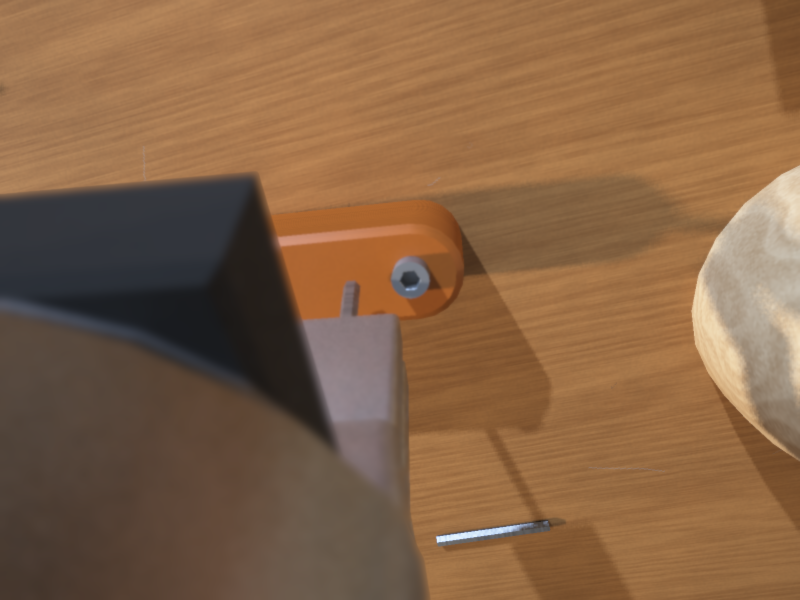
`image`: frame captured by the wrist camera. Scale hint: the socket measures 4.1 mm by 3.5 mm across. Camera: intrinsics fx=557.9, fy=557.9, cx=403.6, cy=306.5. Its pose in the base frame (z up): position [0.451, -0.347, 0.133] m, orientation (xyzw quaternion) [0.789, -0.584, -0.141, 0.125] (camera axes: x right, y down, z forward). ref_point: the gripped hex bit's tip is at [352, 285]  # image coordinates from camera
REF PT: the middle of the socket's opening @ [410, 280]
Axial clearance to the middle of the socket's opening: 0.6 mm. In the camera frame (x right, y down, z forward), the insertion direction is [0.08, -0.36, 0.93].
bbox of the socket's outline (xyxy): [400, 271, 420, 289]
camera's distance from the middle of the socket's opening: 10.7 cm
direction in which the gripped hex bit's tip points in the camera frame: [0.00, -0.66, 0.75]
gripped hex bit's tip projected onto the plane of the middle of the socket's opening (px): [352, 284]
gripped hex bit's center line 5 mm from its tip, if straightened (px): [347, 294]
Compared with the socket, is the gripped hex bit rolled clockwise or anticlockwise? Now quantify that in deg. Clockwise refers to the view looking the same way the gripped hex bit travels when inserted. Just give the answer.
clockwise, 2.1°
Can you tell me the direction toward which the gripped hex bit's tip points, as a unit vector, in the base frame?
[0.31, 0.16, -0.94]
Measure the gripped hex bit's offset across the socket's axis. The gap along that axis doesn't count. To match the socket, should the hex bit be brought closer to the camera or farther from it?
Closer
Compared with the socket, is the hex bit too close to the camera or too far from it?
Too far
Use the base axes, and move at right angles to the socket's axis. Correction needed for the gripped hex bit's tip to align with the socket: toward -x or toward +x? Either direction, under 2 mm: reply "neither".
+x
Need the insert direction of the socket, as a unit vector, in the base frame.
[0.00, 0.00, -1.00]
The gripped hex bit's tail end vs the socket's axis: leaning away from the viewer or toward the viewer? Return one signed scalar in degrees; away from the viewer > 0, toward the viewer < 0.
17.9
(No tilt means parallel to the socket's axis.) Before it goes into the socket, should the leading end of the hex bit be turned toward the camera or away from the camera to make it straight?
away
